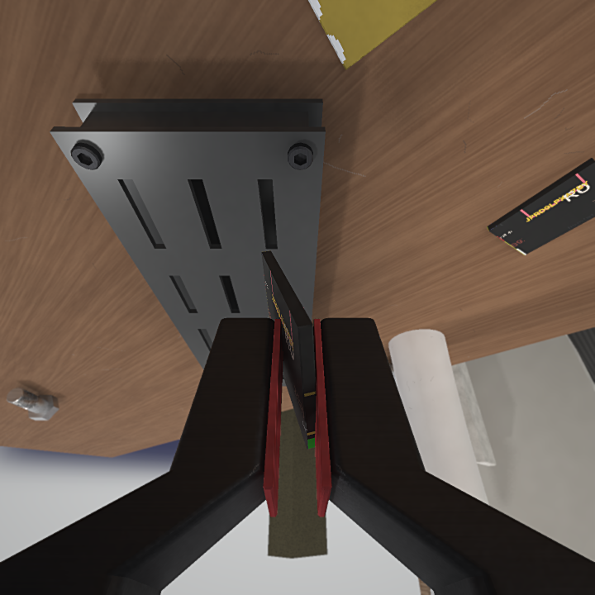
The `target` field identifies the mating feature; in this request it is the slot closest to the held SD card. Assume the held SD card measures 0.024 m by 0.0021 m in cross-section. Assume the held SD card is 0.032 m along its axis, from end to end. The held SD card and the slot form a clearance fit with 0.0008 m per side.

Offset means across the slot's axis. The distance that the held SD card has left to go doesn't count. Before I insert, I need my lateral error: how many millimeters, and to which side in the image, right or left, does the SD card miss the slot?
2.1 mm, right
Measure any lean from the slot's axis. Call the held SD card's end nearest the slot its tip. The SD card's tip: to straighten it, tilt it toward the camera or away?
Toward, by 31°.
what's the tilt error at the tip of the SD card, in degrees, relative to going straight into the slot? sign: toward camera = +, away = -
-31°
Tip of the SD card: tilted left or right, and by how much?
Left by 11°
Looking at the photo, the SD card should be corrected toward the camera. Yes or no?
No
